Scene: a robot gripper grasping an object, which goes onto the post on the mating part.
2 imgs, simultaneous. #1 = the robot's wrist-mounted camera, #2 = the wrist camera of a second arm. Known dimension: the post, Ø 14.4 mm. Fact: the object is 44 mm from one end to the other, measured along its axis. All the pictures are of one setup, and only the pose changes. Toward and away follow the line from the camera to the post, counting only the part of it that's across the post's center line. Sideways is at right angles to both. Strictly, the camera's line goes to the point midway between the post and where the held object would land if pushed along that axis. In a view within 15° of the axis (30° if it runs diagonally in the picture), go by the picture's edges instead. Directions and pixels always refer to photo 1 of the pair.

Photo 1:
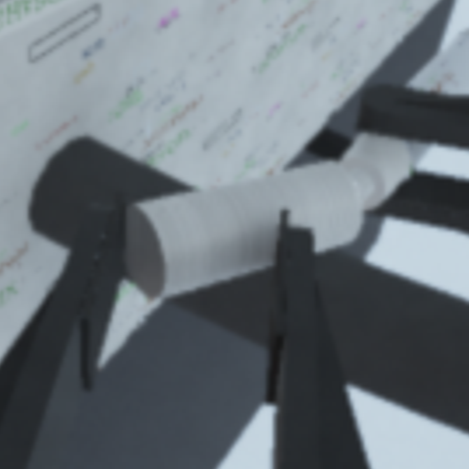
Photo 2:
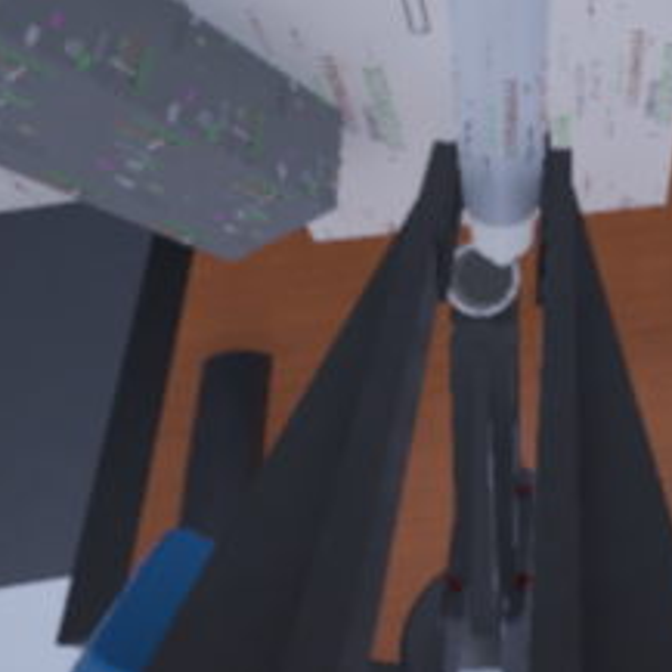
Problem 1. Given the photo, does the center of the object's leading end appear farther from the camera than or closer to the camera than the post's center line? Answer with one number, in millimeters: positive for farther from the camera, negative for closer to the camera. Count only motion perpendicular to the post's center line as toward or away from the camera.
-5
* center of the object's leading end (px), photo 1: [336, 202]
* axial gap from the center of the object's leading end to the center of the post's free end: 8 mm

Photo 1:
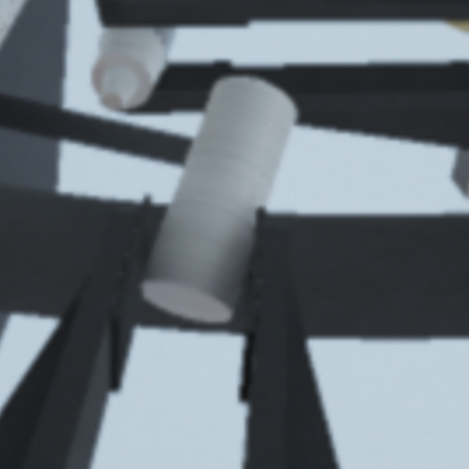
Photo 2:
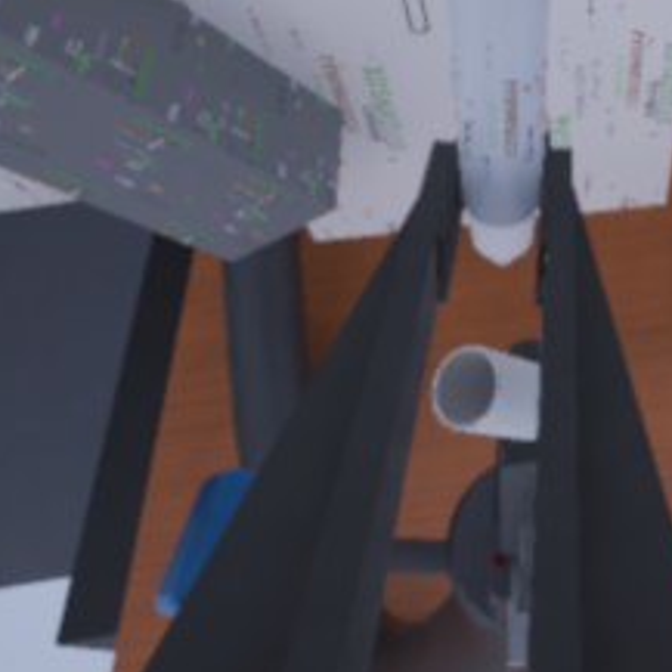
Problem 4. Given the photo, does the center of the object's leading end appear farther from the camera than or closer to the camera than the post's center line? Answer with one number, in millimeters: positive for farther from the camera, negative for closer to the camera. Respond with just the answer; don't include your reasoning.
-11
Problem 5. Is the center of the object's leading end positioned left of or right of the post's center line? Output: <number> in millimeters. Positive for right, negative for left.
27
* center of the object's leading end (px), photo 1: [255, 102]
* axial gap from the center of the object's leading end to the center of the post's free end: 5 mm

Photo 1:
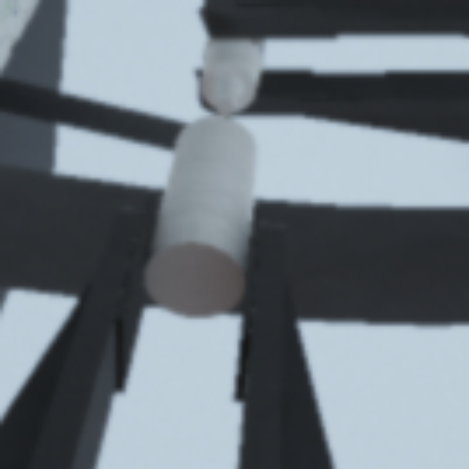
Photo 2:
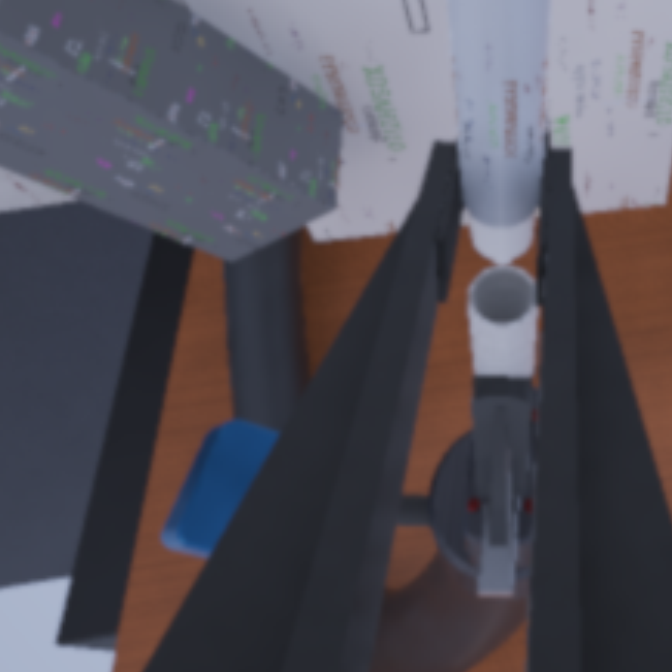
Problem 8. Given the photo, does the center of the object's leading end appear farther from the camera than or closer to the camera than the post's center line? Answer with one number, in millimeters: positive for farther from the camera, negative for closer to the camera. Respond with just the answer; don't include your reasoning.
0
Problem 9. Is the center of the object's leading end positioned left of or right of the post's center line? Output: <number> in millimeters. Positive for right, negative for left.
0
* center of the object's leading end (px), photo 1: [217, 150]
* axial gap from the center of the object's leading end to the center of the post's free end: 19 mm

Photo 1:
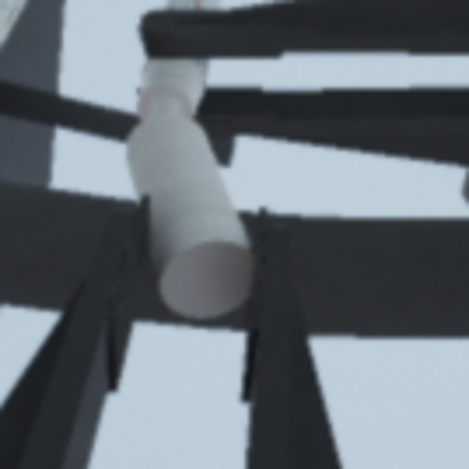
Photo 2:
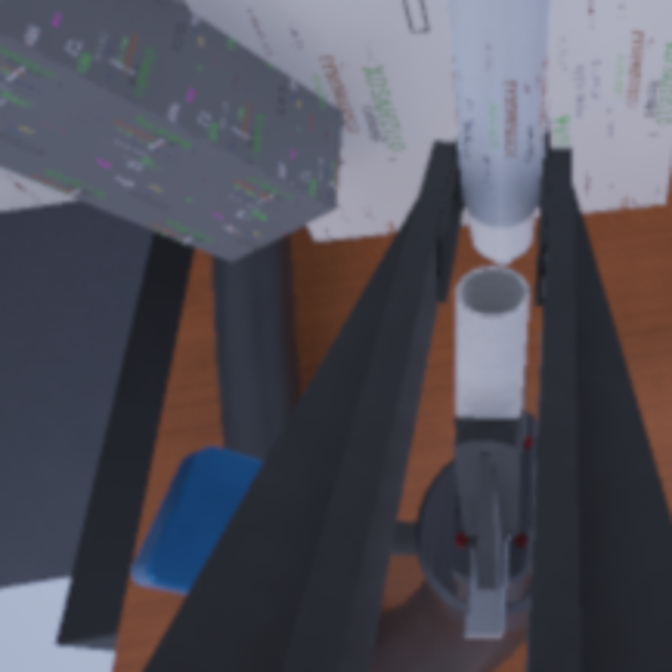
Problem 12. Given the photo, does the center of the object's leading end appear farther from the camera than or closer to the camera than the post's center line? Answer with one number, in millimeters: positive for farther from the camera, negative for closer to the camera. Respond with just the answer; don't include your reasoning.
-3
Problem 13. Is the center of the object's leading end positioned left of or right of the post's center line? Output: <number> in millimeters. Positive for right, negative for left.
3
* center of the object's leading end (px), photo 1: [166, 149]
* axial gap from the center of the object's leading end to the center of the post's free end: 11 mm

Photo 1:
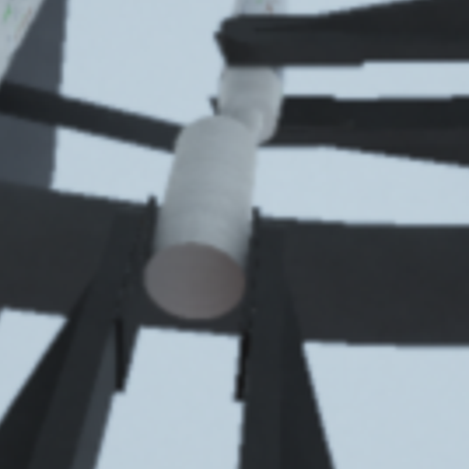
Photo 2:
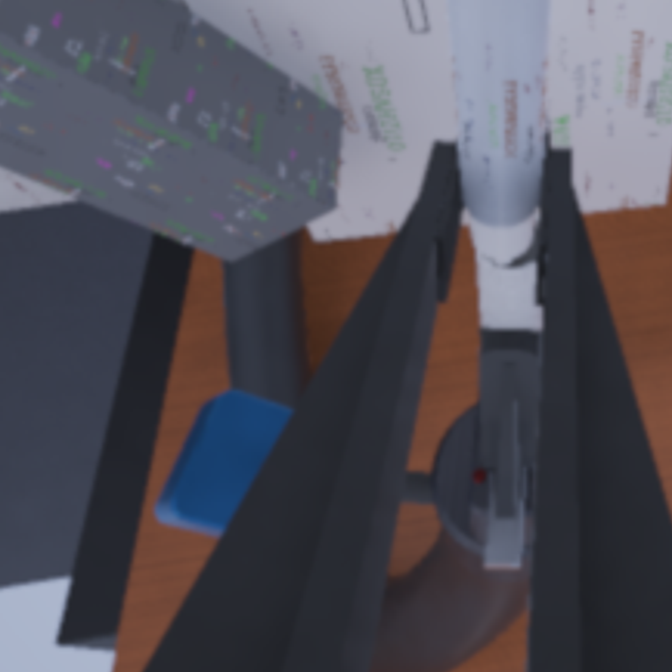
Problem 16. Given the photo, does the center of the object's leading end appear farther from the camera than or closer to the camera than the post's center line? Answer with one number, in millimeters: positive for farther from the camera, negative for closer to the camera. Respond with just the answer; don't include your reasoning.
2
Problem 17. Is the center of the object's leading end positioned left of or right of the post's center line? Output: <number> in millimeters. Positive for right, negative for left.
-5
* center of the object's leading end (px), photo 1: [217, 150]
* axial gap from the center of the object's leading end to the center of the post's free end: 1 mm

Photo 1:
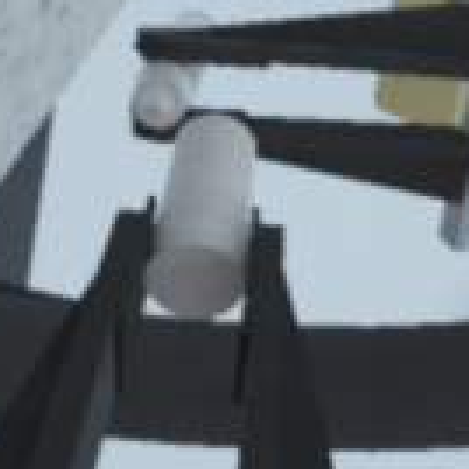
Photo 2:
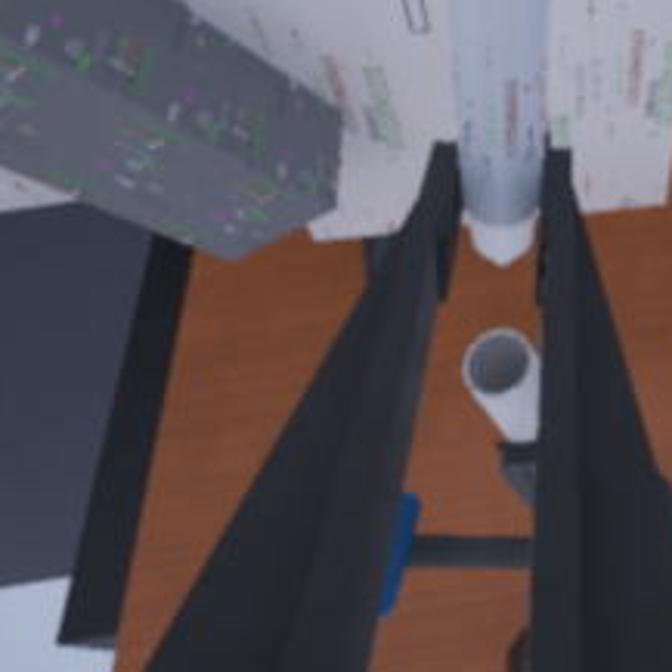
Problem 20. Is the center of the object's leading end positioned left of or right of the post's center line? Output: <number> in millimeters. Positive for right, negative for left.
16
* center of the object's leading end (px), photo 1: [215, 148]
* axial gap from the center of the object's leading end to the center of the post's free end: 22 mm
